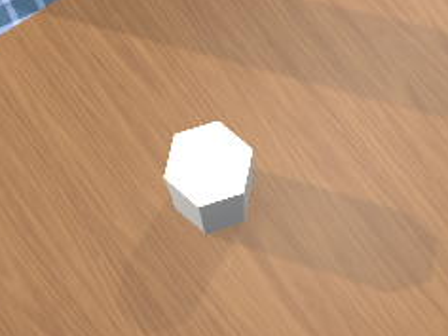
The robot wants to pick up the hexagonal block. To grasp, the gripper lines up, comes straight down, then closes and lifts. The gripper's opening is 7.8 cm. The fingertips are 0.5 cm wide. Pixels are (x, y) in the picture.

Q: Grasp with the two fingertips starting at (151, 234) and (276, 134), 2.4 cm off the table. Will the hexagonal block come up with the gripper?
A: Yes.
